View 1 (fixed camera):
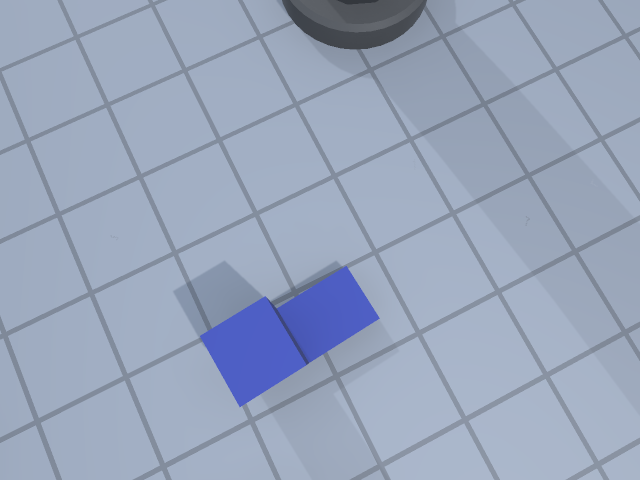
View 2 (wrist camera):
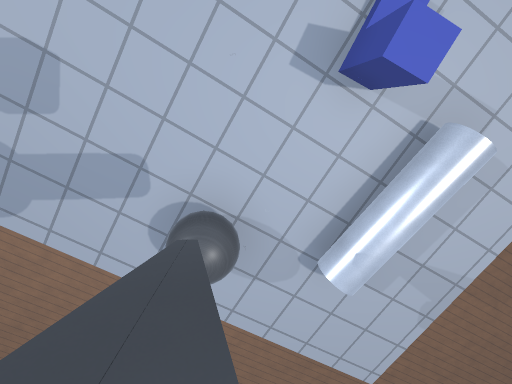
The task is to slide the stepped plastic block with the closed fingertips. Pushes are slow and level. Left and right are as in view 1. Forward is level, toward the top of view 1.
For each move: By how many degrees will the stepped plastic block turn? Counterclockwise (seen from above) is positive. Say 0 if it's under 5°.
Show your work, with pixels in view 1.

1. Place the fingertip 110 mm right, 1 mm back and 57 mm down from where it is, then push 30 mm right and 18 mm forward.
Center of mass: (277, 342)
Path: (151, 384) to (230, 336)
Looking along the push, its line passes 10 mm left of the center of mass.
Pushing on the left turns it clockwise.
Answer: -11
